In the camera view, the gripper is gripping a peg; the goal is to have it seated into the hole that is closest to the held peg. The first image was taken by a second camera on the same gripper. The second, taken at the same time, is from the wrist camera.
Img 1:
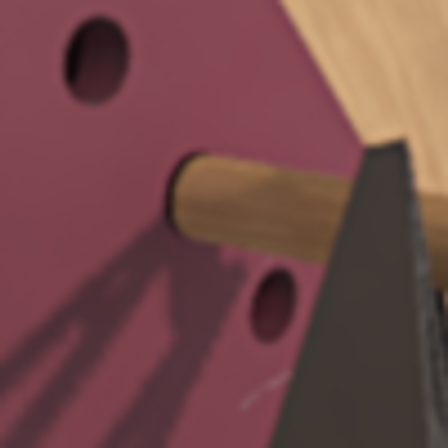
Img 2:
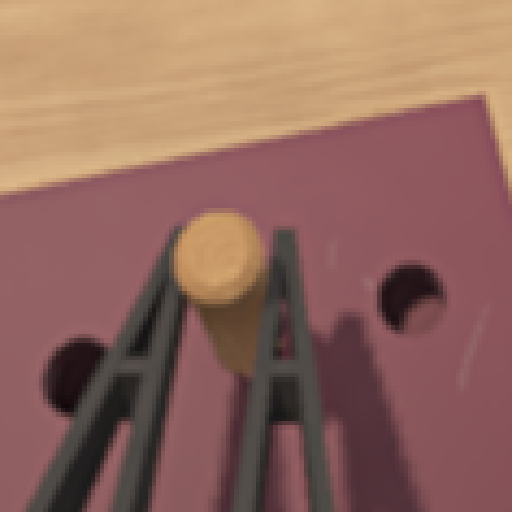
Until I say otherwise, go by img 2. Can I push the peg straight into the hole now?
Yes. It's lined up and straight, so guide it straight in.
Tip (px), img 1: (193, 195)
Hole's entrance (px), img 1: (193, 193)
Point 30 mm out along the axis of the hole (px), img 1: (415, 234)
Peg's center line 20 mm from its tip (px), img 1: (335, 221)
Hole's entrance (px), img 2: (248, 336)
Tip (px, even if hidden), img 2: (248, 338)
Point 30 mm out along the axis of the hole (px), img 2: (227, 279)
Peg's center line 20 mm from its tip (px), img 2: (235, 301)
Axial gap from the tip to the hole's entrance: 0.2 mm
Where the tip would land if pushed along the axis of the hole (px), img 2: (249, 338)
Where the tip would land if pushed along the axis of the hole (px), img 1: (192, 194)
